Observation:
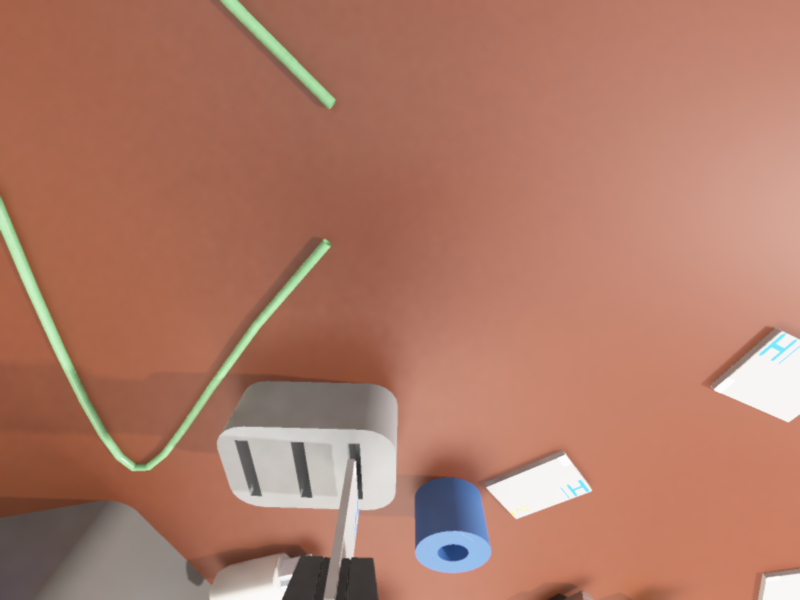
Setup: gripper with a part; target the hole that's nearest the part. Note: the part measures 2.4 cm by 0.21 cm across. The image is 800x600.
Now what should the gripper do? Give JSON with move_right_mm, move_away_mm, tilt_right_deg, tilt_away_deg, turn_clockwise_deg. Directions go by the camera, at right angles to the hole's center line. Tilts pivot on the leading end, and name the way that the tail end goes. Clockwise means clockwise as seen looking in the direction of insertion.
{"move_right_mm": 0.0, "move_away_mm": -0.2, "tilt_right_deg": 0, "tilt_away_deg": 0, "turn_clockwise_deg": 0}

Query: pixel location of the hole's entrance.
[355, 472]

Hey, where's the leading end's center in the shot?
[353, 486]

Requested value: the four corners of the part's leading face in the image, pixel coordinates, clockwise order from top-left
[347, 458], [355, 458], [358, 510], [352, 510]

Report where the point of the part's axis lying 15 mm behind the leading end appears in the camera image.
[345, 541]

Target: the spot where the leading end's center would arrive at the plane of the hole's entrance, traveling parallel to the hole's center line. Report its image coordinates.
[355, 473]

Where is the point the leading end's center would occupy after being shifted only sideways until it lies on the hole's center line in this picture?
[353, 485]

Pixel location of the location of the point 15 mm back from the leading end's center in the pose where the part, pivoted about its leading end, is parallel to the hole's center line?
[345, 541]
